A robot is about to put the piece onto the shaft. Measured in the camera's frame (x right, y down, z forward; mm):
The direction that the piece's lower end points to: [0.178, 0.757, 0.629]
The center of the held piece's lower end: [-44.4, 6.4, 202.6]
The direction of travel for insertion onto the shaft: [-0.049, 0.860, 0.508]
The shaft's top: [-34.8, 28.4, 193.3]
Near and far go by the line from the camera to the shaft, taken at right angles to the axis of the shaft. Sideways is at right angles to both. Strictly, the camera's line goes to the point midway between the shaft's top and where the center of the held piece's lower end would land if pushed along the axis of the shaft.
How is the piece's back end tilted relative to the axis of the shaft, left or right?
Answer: left
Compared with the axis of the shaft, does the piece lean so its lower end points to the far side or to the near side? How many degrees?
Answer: far side, 6°
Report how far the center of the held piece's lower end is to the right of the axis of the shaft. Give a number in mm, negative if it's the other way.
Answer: -6.1
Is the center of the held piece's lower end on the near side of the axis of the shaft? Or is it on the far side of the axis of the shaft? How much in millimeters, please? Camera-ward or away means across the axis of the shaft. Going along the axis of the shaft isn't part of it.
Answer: far side, 20.9 mm
